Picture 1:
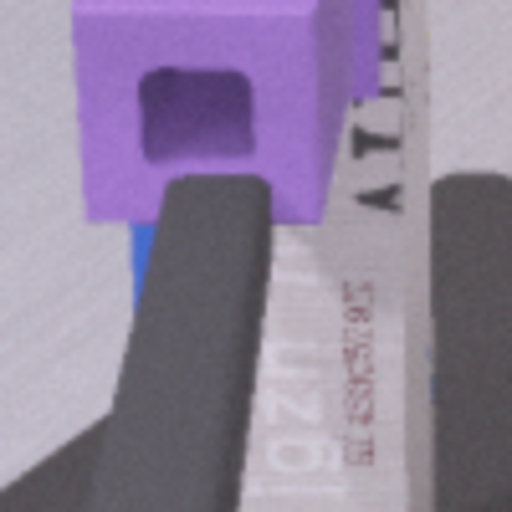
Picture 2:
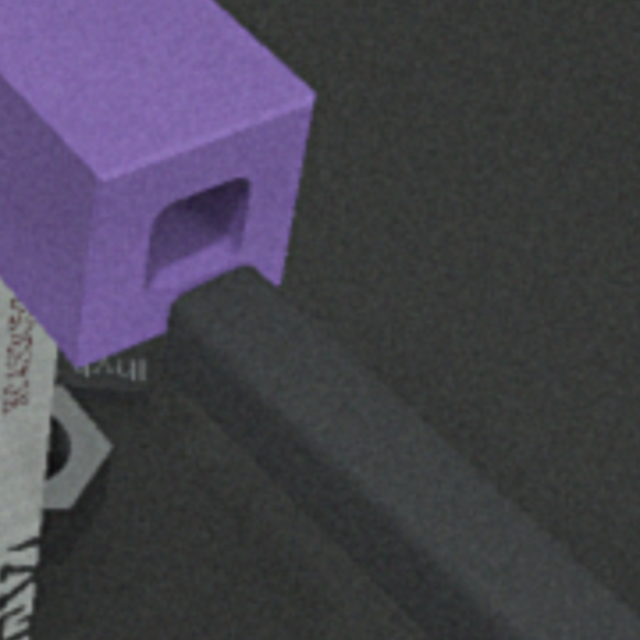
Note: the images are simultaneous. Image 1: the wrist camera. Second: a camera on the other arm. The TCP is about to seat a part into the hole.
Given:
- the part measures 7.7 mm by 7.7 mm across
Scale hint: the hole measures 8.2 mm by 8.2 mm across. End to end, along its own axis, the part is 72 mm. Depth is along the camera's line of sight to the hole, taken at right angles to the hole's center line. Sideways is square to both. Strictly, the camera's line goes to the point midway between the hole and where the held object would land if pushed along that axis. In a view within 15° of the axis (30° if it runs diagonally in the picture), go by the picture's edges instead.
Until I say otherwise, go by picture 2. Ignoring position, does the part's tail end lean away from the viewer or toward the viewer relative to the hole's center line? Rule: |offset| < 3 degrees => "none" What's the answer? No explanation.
none
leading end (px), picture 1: x=219, y=220
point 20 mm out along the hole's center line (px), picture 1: x=145, y=261
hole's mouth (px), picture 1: x=197, y=119
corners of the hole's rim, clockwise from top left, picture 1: x=137, y=67, x=252, y=68, x=256, y=171, x=143, y=170
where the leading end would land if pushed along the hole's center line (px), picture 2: x=201, y=311

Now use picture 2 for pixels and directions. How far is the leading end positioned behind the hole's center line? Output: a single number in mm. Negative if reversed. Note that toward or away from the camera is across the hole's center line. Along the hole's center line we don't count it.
7.1

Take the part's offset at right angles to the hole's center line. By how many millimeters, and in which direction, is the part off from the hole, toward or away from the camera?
7.1 mm away from the camera
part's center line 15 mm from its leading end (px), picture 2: x=352, y=455
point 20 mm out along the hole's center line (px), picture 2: x=388, y=433
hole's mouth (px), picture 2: x=197, y=235
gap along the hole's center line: 0.5 mm
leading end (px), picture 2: x=206, y=316
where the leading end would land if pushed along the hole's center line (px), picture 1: x=220, y=216

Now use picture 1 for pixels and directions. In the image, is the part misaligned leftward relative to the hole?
No

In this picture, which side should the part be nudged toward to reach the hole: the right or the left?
It should be nudged toward the left.
